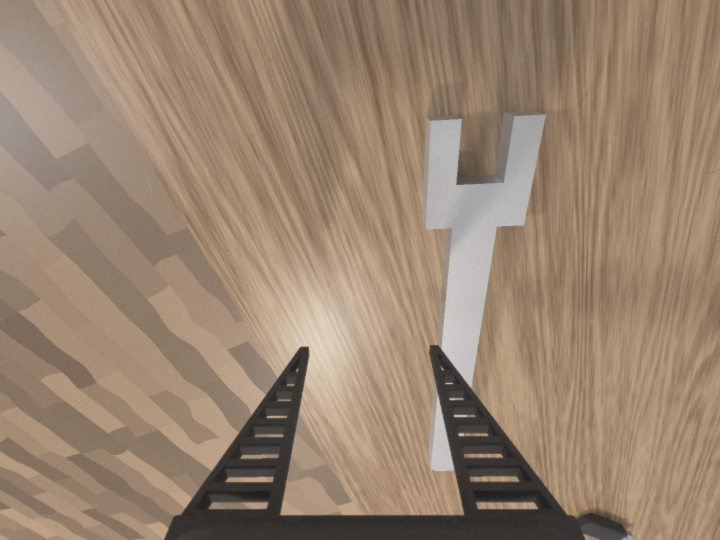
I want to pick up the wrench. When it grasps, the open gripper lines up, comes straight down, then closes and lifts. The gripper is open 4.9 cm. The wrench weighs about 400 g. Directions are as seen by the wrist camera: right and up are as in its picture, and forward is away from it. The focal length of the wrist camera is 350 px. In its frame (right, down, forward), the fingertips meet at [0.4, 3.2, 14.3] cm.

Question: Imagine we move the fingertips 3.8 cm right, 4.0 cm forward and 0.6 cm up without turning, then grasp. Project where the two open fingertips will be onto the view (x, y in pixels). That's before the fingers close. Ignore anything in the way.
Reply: [392, 321] and [486, 320]

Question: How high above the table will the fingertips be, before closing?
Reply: 0.3 cm

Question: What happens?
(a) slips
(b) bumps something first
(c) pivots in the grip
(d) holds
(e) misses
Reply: d
